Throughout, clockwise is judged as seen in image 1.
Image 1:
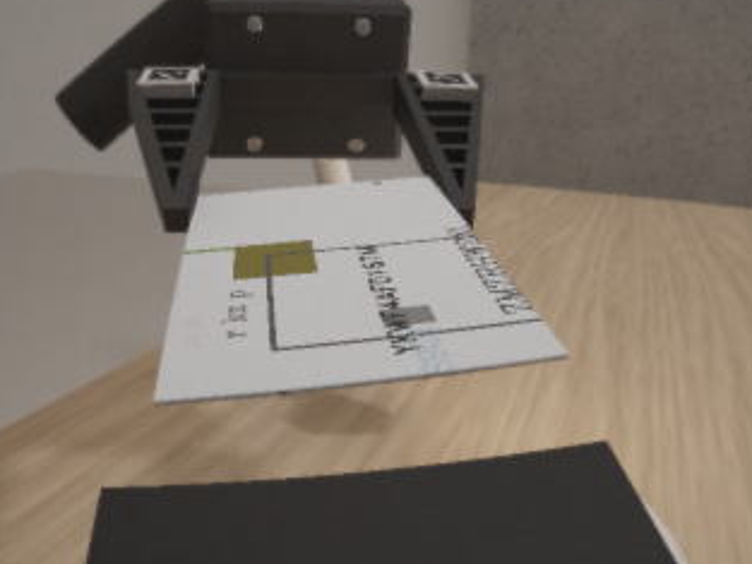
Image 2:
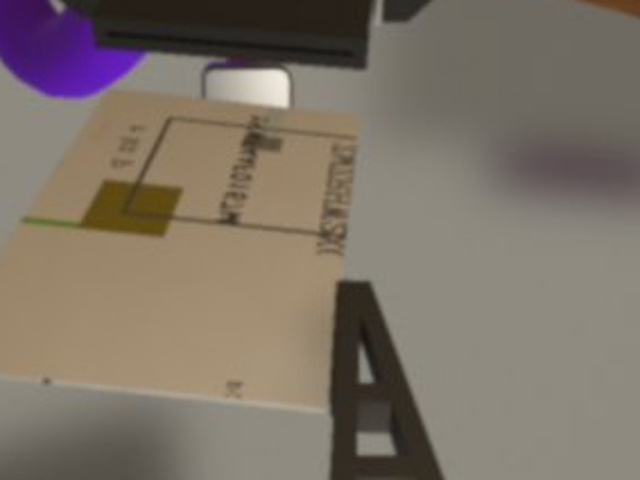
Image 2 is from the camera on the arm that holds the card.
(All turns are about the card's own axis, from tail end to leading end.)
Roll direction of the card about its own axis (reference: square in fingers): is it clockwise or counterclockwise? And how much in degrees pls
counterclockwise, 5°
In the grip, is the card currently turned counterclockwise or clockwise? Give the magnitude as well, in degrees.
counterclockwise, 5°
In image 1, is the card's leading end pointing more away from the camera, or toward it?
toward
